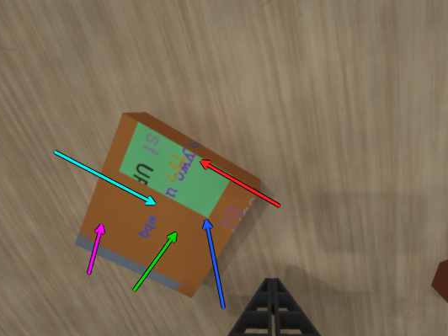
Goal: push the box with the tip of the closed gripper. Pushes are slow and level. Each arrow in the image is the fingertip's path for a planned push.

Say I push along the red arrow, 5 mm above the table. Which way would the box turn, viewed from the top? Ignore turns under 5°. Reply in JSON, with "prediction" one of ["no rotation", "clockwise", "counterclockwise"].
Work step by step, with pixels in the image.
The push goes from [279, 205] to [201, 161].
In the image, it goes mostly left.
The center of mass is at [170, 210]. Projected to the push's height, it's at [174, 206].
The push's line passes above the center of mass.
Pushing left, above the center of mass, turns it counterclockwise.
Answer: {"prediction": "counterclockwise"}
